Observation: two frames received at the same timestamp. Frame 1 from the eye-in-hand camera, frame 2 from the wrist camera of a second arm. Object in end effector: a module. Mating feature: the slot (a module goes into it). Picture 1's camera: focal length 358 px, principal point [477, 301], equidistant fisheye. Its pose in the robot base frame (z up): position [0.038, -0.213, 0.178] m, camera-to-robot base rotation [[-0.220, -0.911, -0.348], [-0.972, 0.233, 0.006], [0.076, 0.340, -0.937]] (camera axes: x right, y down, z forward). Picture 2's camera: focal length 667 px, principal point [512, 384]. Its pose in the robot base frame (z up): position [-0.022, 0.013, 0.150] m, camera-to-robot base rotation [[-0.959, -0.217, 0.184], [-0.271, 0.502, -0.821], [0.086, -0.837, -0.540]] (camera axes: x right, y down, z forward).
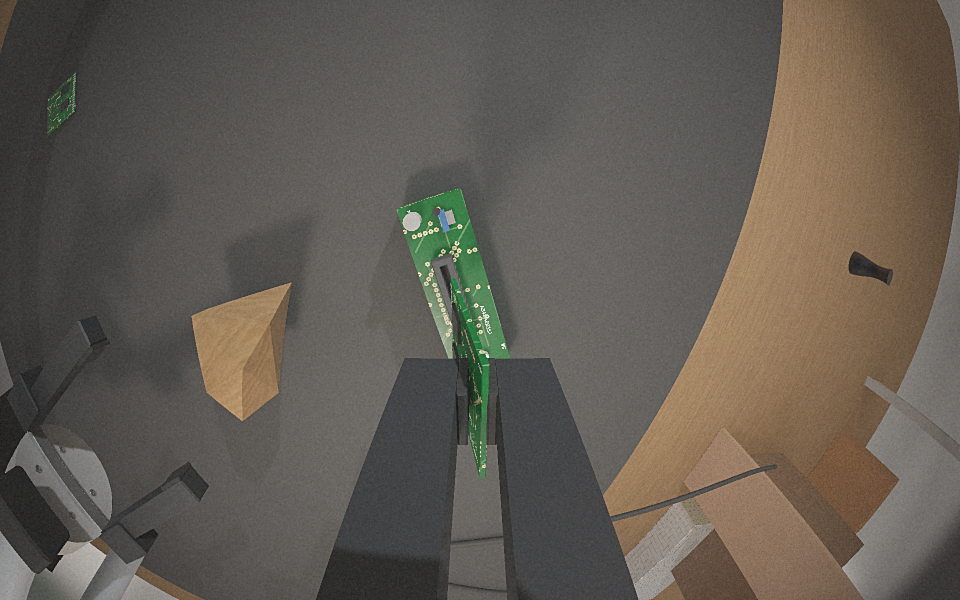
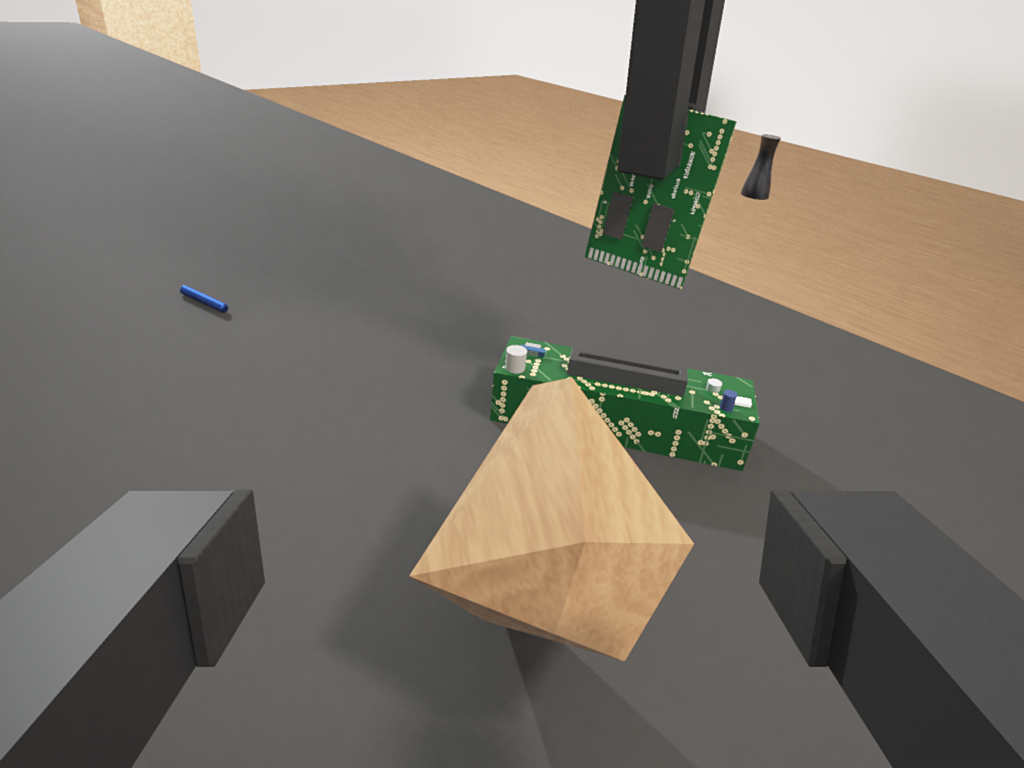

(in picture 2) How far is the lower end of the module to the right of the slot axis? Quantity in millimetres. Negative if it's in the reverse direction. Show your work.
Tip at [632, 272], slot at [628, 363]
Gap along the axis ≈ 34.6 mm
Pushed straight in, it lands at [614, 360]
Its miss has a component of 14.2 px to the left
Scale that way ≈ 2.77 px/mm
Offset = 14.2 / 2.77 = 5.1 mm
Final answer: -5.1
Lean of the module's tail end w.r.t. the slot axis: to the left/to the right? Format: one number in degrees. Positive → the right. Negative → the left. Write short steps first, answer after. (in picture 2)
Tip at [632, 272]
30 mm back along its center line: [657, 183]
If it were straight, that would be at [649, 184]
The difference has a component of 7.6 px to the right
At about 3.21 px/mm, that's 7.6 / 3.21 = 2.4 mm
Its tail end leans asin(2.4 / 30) = 5° that way, so its tip points to the left
Final answer: 5
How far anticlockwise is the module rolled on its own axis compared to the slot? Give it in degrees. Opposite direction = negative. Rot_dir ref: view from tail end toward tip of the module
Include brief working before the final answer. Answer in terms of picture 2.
Across its tip, its midline runs from [585, 256] to [681, 289]
Matched to the slot, that would run from [581, 260] to [683, 285]
So it's rolled about 16° clockwise
Final answer: -16
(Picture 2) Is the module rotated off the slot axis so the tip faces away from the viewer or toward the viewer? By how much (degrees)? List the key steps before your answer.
Tip at [632, 272]
30 mm back along its center line: [657, 183]
If it were straight, that would be at [649, 184]
The difference has a component of 2.3 px away from the viewer
At about 0.85 px/mm, that's 2.3 / 0.85 = 2.7 mm
Its tail end leans asin(2.7 / 30) = 5° that way, so its tip points toward the viewer
Final answer: toward, 5°
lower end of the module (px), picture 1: [453, 325]
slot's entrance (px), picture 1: [455, 304]
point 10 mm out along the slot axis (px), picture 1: [456, 312]
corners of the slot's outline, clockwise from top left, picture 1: [439, 267], [446, 265], [470, 339], [464, 341]
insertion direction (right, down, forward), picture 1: [-0.08, -0.34, 0.94]
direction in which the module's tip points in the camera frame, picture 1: [-0.18, -0.38, 0.90]
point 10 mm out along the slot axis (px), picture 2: [633, 339]
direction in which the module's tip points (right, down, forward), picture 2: [-0.18, 0.86, 0.47]
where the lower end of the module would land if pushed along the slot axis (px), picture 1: [452, 294]
